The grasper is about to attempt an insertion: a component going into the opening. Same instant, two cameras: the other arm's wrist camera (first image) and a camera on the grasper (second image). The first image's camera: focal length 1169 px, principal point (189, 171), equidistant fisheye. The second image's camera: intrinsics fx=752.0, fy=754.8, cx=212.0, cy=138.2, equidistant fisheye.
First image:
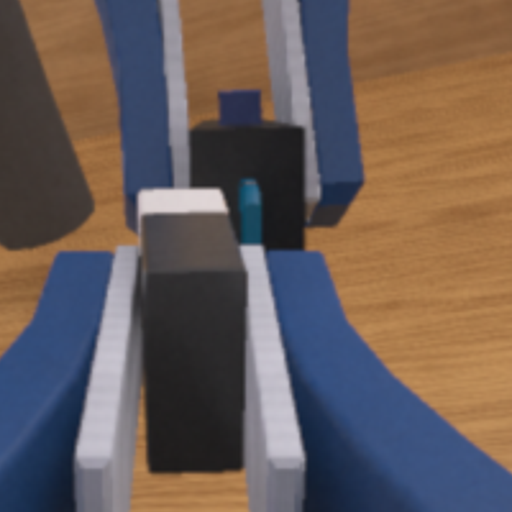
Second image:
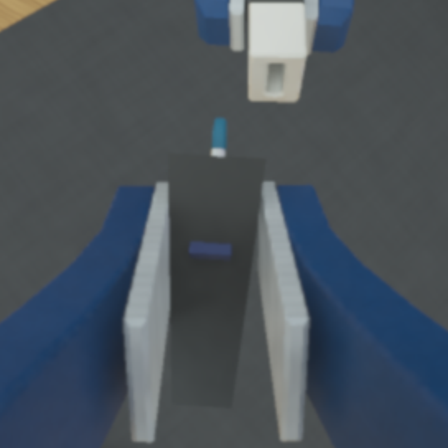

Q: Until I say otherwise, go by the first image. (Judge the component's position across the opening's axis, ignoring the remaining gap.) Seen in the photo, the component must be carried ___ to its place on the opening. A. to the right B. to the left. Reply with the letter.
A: B

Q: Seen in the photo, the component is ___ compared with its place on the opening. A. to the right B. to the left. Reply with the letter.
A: A

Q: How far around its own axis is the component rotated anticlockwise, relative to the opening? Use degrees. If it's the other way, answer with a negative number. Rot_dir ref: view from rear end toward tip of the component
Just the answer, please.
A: -2

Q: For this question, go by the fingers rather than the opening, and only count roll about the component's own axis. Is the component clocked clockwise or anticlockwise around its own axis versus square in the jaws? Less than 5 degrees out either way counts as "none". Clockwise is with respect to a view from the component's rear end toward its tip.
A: none

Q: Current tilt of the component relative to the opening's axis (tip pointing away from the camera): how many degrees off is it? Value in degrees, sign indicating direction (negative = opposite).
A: -2

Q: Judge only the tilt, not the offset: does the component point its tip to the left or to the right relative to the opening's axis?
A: Left

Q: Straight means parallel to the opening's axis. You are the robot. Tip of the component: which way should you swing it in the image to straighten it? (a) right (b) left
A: a

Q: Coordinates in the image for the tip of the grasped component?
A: (253, 248)

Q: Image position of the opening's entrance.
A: (179, 276)

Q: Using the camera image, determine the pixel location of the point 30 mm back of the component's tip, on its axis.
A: (236, 182)

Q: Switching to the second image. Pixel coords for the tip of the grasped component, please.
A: (220, 128)

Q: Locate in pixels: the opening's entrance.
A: (275, 80)

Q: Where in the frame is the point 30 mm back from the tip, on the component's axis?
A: (206, 341)

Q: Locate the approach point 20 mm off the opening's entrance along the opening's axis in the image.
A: (276, 215)

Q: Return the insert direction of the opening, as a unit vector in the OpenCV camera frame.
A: [0.02, -0.95, 0.31]

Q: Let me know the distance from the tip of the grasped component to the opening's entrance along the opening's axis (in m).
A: 0.0076 m

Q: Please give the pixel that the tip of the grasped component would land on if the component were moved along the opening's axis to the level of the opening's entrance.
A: (221, 79)

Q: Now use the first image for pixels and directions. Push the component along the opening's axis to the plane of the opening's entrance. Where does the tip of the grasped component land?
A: (262, 271)
